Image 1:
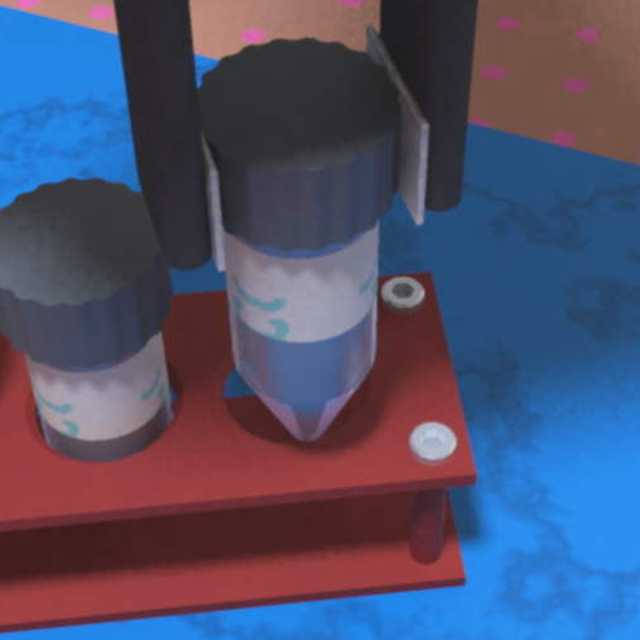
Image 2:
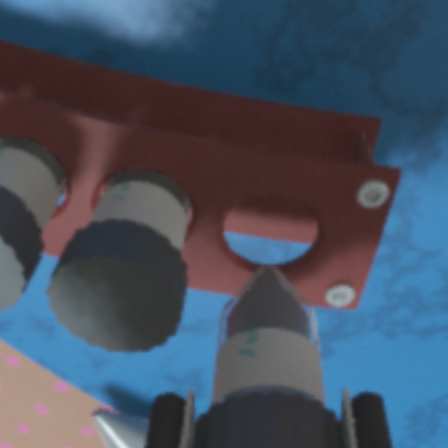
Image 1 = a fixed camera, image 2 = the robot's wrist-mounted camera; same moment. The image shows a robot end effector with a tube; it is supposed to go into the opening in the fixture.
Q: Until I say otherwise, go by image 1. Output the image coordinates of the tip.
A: (307, 427)

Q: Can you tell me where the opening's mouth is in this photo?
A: (292, 383)

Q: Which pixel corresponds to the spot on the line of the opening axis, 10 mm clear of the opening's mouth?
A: (290, 339)

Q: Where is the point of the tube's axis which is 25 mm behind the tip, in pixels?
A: (303, 311)

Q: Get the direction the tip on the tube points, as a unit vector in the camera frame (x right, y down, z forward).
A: [0.01, 0.68, 0.73]

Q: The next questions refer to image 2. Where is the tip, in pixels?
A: (267, 272)

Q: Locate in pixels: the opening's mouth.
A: (270, 234)

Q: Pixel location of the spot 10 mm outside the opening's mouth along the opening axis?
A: (271, 261)

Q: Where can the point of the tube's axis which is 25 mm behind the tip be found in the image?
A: (268, 345)

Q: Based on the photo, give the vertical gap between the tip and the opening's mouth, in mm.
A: 1.5

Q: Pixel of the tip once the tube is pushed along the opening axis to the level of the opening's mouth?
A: (267, 268)

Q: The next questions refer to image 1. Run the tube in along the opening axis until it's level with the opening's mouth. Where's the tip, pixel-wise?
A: (307, 434)

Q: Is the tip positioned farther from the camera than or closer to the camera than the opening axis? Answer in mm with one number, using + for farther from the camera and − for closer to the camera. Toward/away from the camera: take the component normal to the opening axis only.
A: -9.8

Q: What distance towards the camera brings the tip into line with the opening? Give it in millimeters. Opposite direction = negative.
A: -9.8

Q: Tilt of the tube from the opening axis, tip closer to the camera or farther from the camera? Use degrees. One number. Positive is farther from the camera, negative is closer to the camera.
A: 0
